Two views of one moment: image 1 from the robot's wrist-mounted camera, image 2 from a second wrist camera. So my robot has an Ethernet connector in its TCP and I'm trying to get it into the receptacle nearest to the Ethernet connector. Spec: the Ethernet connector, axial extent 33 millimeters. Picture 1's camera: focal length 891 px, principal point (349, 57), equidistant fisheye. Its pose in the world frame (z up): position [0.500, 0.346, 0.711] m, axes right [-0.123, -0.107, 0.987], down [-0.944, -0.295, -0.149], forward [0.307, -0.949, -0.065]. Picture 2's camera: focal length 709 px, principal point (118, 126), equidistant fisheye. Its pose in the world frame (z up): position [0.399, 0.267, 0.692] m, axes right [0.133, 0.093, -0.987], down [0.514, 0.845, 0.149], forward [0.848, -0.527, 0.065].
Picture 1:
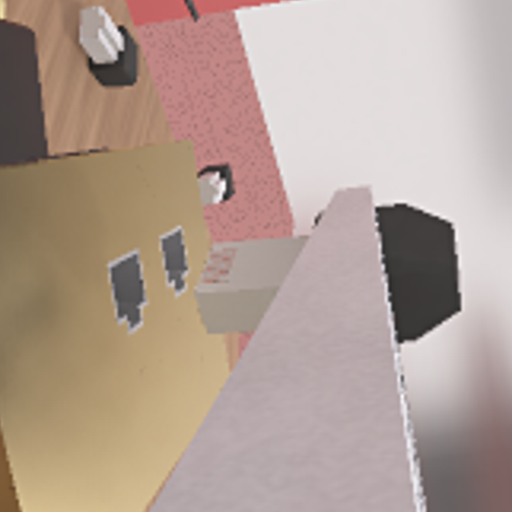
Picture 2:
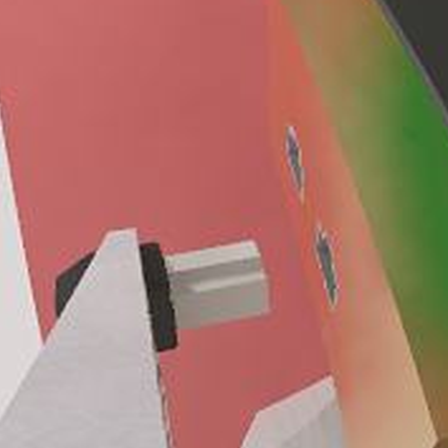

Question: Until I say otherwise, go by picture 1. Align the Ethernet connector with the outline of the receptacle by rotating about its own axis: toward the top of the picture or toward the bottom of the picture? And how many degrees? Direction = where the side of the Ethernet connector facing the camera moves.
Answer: 23° up
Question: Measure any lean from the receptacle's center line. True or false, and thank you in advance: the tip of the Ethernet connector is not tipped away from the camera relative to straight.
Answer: False
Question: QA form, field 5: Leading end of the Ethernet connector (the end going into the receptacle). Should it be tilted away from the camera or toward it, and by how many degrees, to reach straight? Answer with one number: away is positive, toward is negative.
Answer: -3°
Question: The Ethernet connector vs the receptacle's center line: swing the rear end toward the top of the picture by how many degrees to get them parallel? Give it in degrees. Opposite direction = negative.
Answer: 2
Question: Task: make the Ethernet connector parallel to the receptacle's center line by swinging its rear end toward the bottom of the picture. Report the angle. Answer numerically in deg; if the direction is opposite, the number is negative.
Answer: -2
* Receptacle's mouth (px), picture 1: (128, 285)
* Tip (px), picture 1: (208, 287)
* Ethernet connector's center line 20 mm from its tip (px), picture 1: (358, 276)
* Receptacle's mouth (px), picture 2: (326, 266)
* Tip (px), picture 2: (259, 276)
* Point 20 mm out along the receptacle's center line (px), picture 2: (206, 286)
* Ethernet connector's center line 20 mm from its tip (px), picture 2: (137, 299)
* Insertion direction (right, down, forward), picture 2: [0.99, -0.15, -0.06]
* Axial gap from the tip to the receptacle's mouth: 11 mm
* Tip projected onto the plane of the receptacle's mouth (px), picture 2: (327, 264)
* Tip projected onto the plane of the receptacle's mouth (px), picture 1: (128, 295)
